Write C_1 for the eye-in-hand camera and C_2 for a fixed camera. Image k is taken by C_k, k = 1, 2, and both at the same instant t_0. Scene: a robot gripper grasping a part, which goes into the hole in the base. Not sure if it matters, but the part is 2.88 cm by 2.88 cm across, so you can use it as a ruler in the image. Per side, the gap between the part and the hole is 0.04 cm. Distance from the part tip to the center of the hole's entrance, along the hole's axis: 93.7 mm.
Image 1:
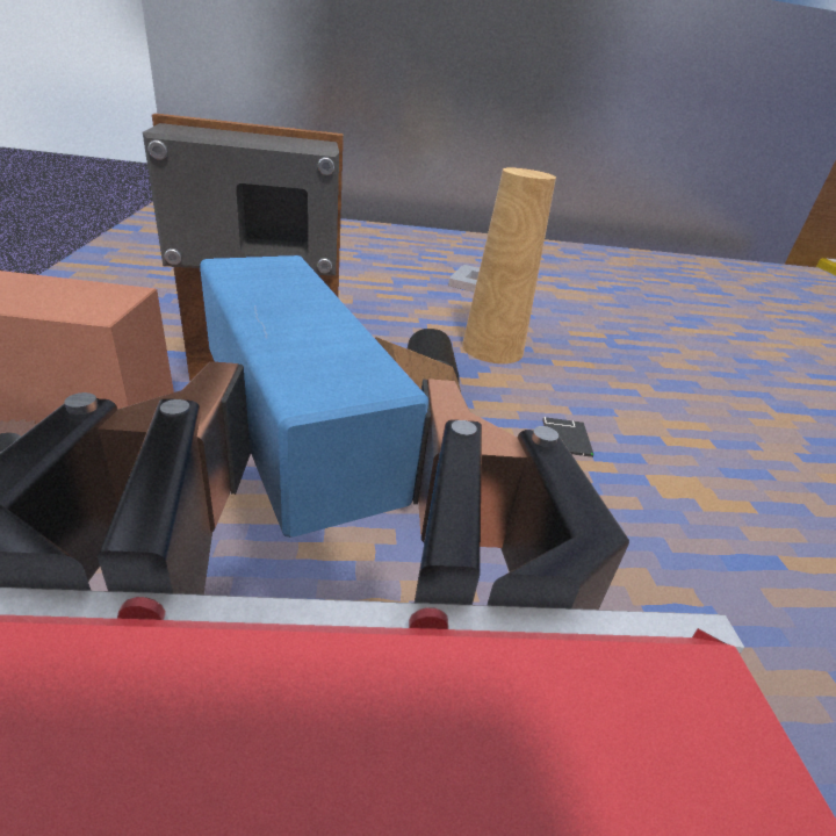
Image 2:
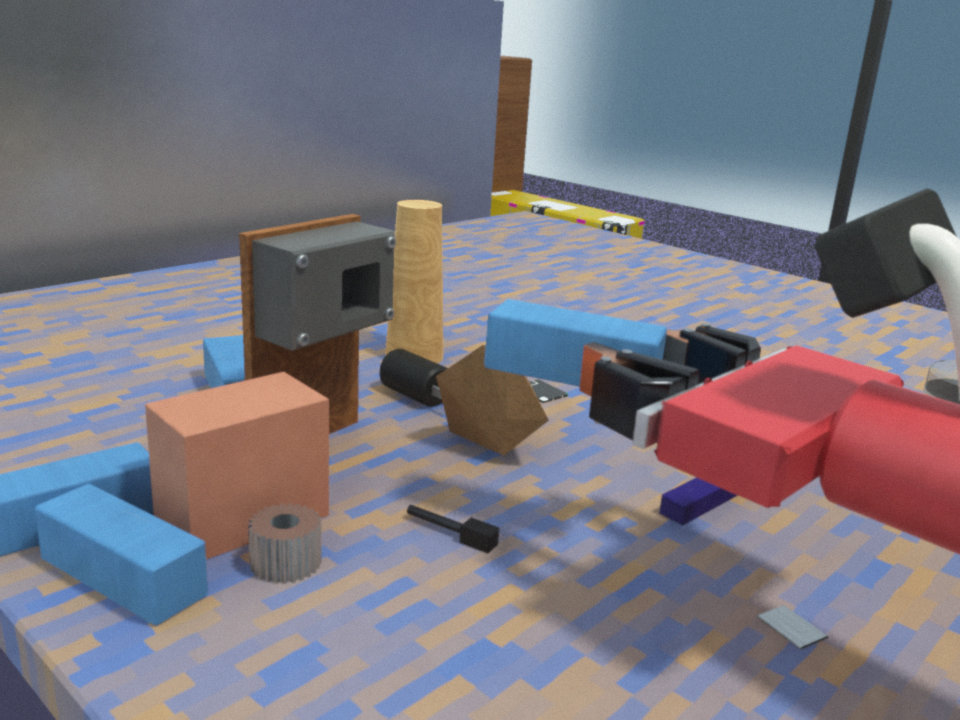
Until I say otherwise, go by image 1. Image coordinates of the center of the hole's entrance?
(273, 222)
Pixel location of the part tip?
(255, 303)
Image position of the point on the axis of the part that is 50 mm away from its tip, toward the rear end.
(306, 387)
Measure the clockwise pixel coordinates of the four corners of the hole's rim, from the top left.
(235, 182), (307, 189), (308, 257), (240, 253)
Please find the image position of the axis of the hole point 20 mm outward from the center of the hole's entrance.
(270, 234)
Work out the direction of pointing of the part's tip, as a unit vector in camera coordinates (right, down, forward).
[-0.46, -0.55, 0.70]
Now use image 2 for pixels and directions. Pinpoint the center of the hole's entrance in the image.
(361, 291)
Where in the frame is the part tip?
(495, 332)
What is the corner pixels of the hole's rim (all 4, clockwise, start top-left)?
(341, 270), (380, 261), (379, 311), (341, 322)
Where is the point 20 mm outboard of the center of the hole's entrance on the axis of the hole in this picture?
(387, 299)
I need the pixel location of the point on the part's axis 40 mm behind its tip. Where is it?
(572, 347)
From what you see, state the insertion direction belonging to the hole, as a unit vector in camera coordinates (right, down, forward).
[-0.79, -0.26, 0.56]
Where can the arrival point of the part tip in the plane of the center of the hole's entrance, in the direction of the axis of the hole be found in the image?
(361, 291)
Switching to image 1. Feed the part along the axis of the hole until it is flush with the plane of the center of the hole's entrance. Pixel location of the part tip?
(273, 221)
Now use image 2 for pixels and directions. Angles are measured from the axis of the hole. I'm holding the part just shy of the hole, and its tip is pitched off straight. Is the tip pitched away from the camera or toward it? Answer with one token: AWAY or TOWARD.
TOWARD
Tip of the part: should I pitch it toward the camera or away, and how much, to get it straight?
Away, 17°
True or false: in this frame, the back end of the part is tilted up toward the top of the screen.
True
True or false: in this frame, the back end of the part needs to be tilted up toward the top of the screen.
False
